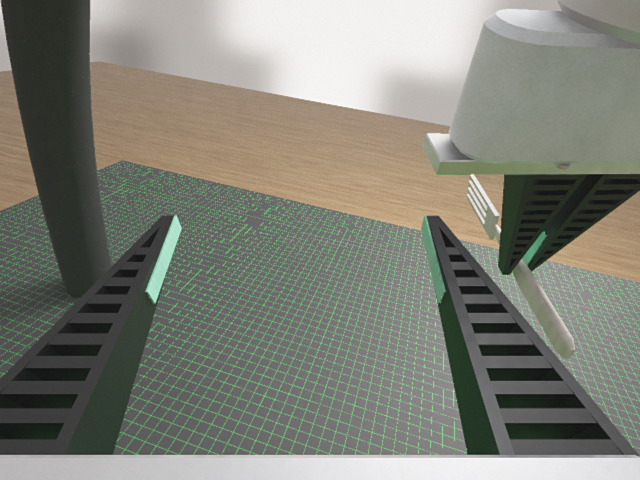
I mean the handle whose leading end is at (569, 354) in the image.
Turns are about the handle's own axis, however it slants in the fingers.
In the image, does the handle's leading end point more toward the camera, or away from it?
toward
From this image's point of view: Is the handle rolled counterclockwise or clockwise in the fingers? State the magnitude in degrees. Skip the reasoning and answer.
counterclockwise, 13.3°
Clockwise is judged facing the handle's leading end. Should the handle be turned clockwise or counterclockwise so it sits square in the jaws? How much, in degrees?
clockwise, 13.3°
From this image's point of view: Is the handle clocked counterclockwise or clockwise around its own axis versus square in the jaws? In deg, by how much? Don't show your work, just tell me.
counterclockwise, 13.3°
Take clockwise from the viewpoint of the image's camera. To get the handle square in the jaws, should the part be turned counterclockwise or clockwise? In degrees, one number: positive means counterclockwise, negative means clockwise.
-13.3
